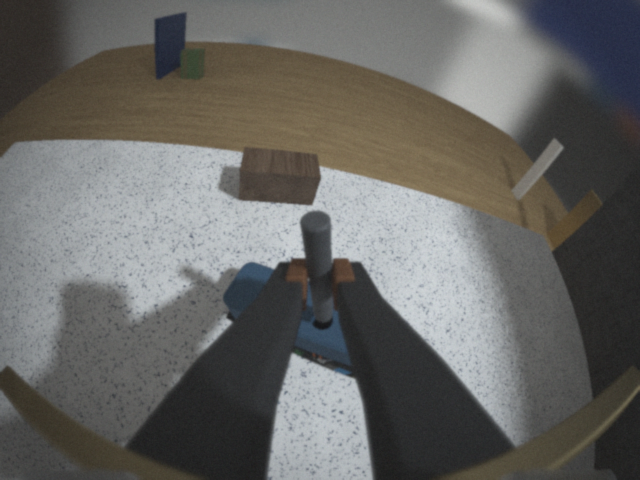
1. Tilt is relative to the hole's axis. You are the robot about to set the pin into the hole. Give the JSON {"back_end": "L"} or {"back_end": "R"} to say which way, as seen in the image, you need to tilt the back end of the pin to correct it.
{"back_end": "R"}
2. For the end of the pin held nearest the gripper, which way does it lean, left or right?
left
